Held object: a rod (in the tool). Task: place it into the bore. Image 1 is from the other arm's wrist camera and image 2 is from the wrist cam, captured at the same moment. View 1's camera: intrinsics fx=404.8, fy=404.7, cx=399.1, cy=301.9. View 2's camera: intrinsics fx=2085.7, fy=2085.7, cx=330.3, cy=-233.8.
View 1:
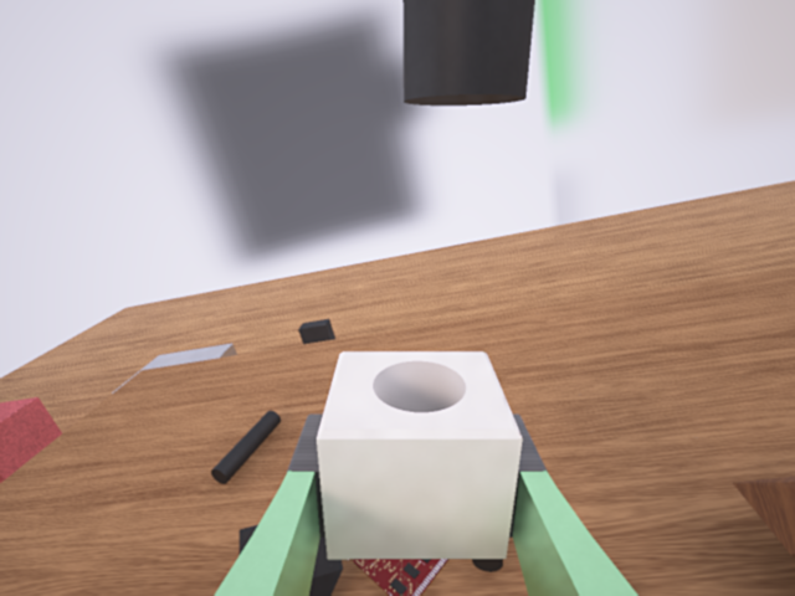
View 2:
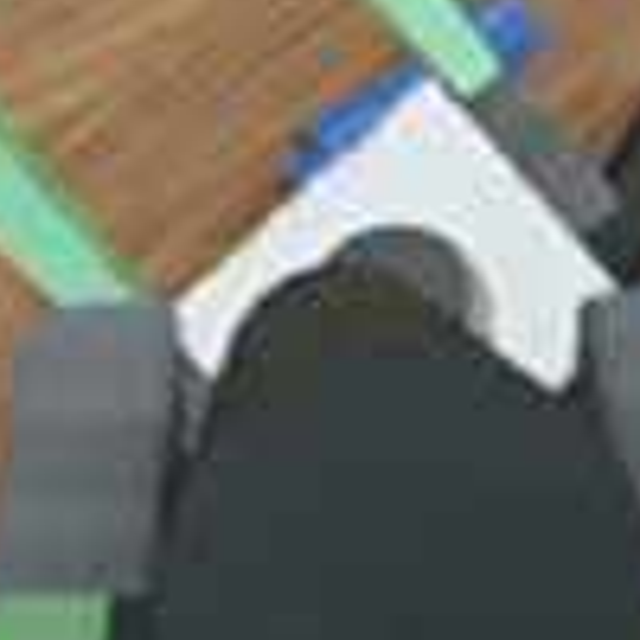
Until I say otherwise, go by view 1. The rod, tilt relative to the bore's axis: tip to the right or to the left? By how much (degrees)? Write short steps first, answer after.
Tip at (463,100)
10 mm back along its center line: (466,34)
If it were straight, that would be at (467,34)
The difference has a component of 0.7 px to the left
At about 6.0 px/mm, that's 0.7 / 6.0 = 0.1 mm
Its back end leans asin(0.1 / 10) = 1° that way, so its tip points to the right
Answer: Right, 1°
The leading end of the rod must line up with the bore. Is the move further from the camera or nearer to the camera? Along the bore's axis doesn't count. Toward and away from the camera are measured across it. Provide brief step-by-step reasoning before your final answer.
Tip at (463,100), bore at (419,384)
Gap along the axis ≈ 61.5 mm
Pushed straight in, it lands at (448,394)
Its miss has a component of 9.0 px nearer to the camera
Scale that way ≈ 2.36 px/mm
Offset = 9.0 / 2.36 = 3.8 mm
Answer: Further
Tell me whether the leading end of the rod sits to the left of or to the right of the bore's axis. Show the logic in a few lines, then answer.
Tip at (463,100), bore at (419,384)
Gap along the axis ≈ 61.5 mm
Pushed straight in, it lands at (448,394)
Its miss has a component of 29.5 px to the right
Scale that way ≈ 4.22 px/mm
Offset = 29.5 / 4.22 = 7.0 mm
Answer: Right
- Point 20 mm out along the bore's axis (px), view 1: (420,307)
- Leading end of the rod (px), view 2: (341,388)
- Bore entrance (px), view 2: (397,323)
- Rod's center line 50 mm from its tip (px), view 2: (366,466)
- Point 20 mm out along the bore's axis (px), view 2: (407,337)
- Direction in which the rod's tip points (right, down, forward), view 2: [-0.03, 0.20, 0.98]
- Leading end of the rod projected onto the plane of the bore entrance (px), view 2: (329,331)
